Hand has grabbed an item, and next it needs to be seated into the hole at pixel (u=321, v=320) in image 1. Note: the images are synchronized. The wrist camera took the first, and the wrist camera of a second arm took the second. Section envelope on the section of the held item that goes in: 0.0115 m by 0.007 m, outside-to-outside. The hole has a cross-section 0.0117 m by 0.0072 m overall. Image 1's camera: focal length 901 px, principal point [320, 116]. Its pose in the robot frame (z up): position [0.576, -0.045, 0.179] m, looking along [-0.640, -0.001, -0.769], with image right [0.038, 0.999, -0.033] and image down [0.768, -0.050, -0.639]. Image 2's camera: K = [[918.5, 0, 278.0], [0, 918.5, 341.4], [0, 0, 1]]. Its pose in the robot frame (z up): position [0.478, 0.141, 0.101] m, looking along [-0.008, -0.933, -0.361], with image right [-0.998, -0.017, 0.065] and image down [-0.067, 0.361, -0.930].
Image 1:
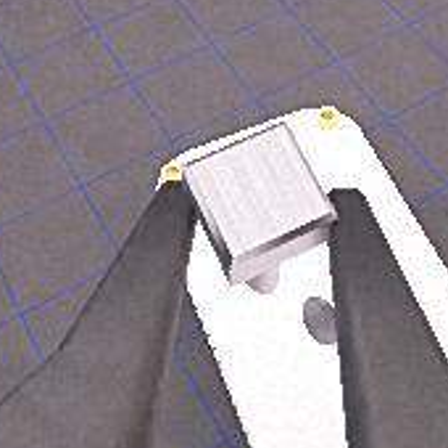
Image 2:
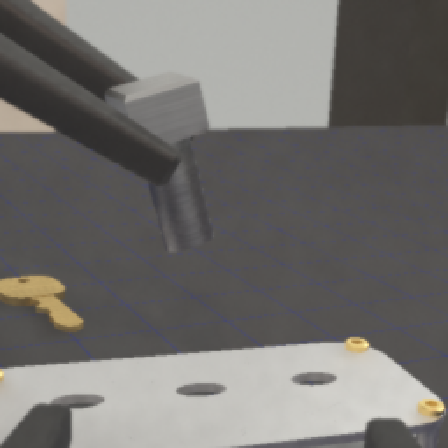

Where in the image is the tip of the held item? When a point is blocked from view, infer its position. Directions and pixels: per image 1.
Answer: [256, 263]
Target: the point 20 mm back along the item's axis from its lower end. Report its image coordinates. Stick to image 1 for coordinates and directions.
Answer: [257, 226]
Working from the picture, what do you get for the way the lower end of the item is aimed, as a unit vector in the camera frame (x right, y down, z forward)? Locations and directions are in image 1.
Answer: [-0.07, 0.42, 0.90]
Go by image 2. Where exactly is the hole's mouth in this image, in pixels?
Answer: [201, 389]
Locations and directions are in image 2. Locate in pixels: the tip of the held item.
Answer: [189, 243]
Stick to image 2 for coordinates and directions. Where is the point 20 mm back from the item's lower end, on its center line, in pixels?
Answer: [168, 156]
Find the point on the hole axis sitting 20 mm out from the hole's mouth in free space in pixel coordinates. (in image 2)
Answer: [204, 305]
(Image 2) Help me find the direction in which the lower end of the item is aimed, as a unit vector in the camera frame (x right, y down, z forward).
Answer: [0.19, 0.88, 0.44]
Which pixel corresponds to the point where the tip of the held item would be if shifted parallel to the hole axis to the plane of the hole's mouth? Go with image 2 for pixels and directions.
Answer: [185, 370]
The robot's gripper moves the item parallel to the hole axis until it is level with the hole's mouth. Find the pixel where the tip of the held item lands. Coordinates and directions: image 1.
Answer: [270, 344]
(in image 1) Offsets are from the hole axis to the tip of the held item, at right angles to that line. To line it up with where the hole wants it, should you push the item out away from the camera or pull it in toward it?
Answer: Push out
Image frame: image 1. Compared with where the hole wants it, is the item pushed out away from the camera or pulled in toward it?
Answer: Pulled in
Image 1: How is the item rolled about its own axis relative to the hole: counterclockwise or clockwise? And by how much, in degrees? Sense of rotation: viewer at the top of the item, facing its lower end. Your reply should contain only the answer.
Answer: Counterclockwise, 3 deg
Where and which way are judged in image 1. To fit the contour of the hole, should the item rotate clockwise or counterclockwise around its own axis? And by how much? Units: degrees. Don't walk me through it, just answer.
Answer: Clockwise, 3 deg
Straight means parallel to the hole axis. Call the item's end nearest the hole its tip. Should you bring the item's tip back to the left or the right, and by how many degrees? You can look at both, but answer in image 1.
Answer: The right, 4°
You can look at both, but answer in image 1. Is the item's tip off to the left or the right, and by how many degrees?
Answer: The left, 4°
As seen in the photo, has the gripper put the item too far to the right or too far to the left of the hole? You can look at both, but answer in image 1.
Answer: It has put it too far to the left.
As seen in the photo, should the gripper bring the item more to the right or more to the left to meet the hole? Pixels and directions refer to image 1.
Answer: It should bring it more to the right.
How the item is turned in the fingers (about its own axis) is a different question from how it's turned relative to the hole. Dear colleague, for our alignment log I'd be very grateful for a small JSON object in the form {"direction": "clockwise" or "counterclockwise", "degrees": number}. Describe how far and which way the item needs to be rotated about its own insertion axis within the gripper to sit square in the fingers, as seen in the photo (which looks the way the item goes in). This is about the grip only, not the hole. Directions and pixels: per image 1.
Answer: {"direction": "clockwise", "degrees": 28}
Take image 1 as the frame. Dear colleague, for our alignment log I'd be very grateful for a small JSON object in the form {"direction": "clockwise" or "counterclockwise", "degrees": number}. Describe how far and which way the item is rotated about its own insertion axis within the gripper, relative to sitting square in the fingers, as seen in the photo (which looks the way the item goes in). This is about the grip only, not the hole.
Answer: {"direction": "counterclockwise", "degrees": 28}
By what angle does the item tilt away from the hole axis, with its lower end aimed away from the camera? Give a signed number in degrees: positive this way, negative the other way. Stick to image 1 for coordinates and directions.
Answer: 15
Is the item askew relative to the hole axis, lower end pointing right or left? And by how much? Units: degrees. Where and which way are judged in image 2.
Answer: Right, 15 deg
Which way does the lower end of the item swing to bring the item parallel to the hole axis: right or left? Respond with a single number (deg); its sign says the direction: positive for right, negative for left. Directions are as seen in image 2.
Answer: -15
